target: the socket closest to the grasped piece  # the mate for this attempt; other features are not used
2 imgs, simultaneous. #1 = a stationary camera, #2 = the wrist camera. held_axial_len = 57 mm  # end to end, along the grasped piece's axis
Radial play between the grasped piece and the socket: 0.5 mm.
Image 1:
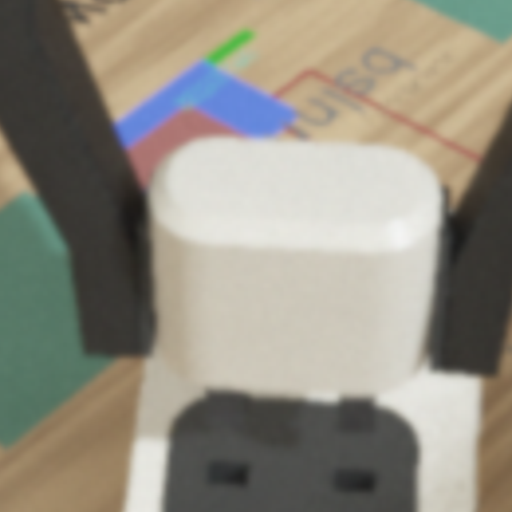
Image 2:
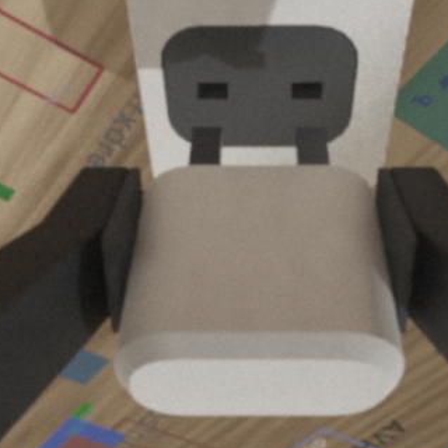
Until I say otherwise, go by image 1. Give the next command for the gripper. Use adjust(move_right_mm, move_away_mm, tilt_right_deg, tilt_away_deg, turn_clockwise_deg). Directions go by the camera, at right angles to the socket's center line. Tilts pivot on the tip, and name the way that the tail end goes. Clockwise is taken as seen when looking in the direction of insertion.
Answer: adjust(0.2, -0.3, 0, 0, 0)

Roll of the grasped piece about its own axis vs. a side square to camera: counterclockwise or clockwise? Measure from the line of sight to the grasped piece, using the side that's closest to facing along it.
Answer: Clockwise

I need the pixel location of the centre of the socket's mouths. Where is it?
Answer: (291, 476)

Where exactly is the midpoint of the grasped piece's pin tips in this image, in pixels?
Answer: (291, 421)

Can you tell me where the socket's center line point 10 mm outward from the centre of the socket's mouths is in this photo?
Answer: (291, 441)

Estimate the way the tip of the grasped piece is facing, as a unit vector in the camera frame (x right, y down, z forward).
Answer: [0.01, 0.62, 0.79]

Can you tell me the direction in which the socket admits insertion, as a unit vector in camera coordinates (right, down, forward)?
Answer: [0.01, 0.62, 0.78]

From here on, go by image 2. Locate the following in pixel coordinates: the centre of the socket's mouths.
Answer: (259, 90)

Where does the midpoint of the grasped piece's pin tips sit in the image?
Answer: (258, 132)

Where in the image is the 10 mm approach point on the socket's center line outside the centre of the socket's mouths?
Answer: (259, 118)

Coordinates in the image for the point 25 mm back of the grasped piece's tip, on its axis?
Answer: (258, 221)

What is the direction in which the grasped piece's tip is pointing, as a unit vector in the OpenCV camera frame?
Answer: [0.00, -0.66, 0.76]

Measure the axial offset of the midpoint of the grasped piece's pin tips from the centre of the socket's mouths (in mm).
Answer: 15.0

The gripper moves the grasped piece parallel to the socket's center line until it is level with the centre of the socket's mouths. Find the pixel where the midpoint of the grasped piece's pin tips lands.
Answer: (258, 90)

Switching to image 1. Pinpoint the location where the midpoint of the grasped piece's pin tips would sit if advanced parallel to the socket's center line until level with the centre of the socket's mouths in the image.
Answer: (290, 475)

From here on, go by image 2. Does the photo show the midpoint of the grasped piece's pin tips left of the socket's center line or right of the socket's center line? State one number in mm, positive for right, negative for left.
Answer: -0.2
